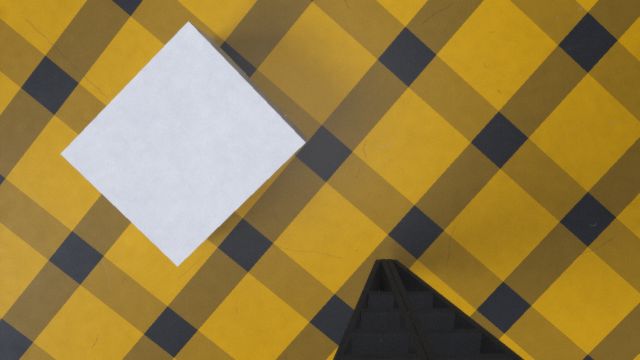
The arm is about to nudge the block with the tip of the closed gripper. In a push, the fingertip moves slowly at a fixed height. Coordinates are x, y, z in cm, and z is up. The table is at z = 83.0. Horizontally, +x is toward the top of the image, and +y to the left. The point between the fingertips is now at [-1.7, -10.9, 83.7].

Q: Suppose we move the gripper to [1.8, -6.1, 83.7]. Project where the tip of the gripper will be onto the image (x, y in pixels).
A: [227, 161]

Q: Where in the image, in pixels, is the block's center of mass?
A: [195, 145]

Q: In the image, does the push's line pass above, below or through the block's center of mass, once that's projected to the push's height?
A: Through it

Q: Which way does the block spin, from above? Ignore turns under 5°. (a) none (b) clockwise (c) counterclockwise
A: a

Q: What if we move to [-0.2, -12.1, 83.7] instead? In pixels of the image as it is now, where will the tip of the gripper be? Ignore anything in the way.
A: [424, 228]

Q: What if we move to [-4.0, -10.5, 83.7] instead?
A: [371, 344]
